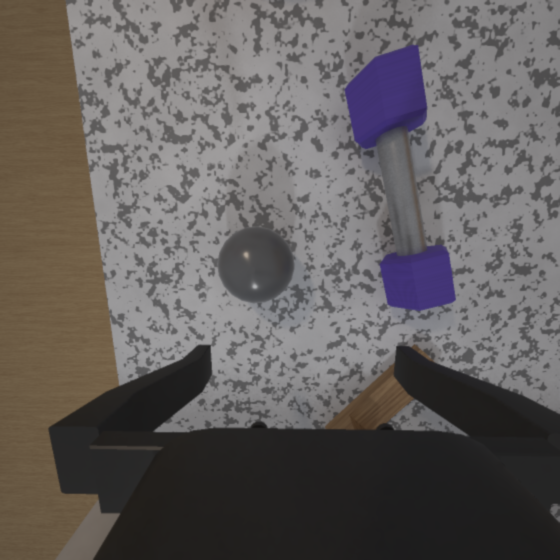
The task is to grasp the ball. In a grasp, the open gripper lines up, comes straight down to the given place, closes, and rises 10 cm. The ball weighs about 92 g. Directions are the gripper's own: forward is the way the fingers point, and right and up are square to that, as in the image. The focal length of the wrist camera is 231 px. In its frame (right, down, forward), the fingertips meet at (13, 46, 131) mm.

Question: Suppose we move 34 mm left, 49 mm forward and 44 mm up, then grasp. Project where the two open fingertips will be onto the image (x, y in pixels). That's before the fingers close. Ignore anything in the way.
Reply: (183, 271) and (322, 271)

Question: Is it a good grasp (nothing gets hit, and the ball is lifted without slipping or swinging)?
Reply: No
